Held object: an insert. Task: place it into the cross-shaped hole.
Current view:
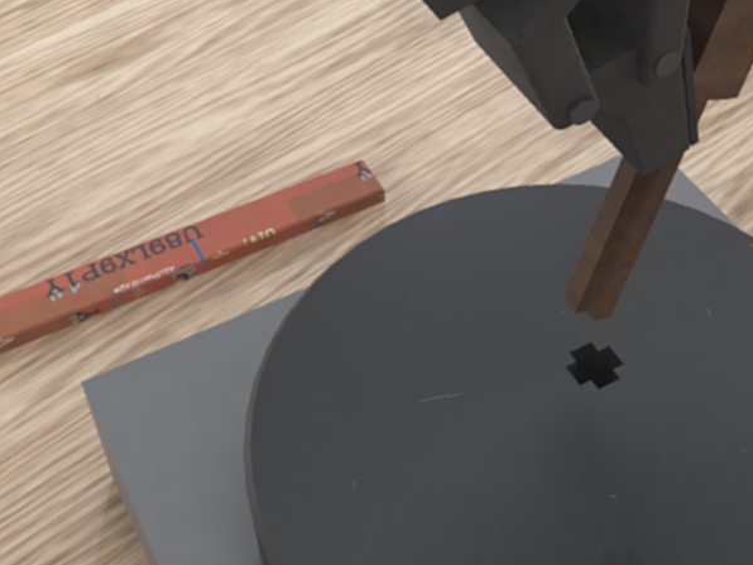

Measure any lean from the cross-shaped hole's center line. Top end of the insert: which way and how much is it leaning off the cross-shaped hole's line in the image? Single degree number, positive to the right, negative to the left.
15.5°
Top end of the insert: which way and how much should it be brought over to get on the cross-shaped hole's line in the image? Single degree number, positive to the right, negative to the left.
-15.5°
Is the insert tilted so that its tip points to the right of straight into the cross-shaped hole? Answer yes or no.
no
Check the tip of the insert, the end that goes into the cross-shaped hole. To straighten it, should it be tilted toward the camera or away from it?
Away from it
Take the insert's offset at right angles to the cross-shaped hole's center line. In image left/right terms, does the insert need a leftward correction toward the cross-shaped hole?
No
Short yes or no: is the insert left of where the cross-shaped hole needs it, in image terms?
Yes
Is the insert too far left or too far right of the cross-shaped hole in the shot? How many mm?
Left, 2.3 mm
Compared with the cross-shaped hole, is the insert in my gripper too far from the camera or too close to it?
It's too close to the camera.
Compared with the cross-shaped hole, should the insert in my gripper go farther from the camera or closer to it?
It should go farther from the camera.
